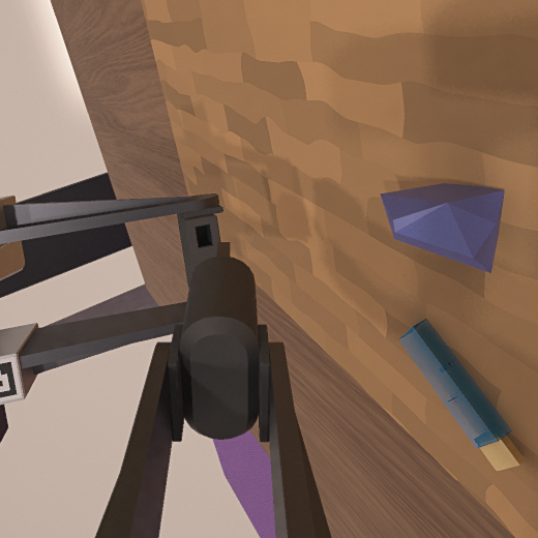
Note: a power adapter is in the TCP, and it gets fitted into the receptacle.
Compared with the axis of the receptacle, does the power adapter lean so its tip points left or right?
Right

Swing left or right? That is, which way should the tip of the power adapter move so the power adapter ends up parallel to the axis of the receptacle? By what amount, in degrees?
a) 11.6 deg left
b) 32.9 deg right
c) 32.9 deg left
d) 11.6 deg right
a

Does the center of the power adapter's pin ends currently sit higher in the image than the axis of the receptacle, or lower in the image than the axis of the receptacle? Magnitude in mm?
Lower, 1.1 mm

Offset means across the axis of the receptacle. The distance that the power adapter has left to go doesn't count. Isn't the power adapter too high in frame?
No

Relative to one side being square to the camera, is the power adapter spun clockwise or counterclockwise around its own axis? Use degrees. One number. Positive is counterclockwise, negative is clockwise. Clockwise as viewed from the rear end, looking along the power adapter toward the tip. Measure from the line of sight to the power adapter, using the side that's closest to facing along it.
3.3

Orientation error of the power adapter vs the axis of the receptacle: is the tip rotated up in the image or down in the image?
Up

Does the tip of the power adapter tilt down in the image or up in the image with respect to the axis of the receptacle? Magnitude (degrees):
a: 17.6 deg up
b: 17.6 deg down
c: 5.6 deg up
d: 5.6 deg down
a

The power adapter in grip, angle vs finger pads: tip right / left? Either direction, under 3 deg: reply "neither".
neither

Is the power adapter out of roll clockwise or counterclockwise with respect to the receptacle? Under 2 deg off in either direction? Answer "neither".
Clockwise

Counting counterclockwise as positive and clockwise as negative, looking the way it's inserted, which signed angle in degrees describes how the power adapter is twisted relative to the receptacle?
-6.1°
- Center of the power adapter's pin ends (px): [224, 279]
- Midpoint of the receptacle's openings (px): [208, 265]
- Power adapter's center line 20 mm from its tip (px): [223, 315]
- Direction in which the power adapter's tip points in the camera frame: [0.02, -0.34, 0.94]
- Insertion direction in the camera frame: [-0.19, -0.04, 0.98]
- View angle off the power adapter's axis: 31.2 deg

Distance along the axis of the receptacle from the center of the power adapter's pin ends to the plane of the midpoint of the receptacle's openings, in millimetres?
Can't tell exactly when looking along the axis: probably 9 to 29 mm. A side view would settle it.
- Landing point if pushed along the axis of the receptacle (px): [215, 267]
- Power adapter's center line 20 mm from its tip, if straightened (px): [237, 295]
